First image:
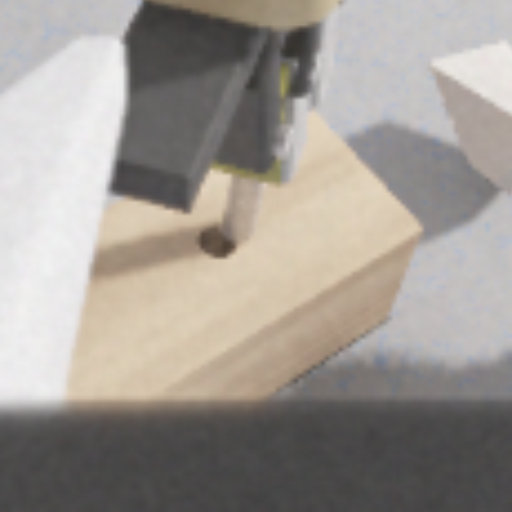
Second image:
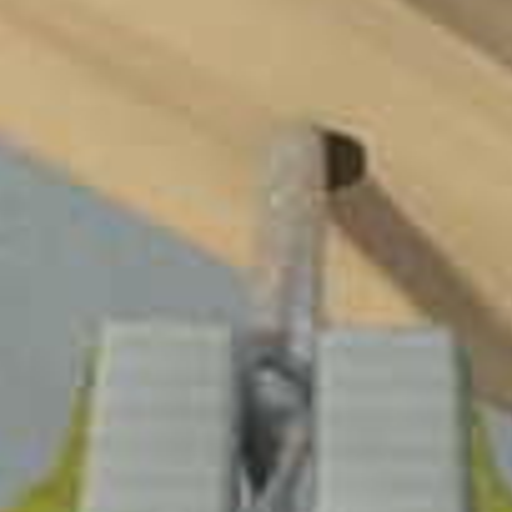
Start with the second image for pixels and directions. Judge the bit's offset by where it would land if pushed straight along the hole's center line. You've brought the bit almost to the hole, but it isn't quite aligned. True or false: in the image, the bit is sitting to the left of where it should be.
True
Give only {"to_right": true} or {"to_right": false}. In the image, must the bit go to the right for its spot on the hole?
{"to_right": true}
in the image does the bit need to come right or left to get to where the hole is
right
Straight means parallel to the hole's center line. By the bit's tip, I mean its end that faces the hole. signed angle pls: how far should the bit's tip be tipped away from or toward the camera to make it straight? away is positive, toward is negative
+2°
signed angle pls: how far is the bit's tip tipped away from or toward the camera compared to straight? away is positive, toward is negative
-2°
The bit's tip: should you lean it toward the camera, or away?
away
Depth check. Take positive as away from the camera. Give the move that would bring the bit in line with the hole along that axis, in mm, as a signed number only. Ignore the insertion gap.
+2
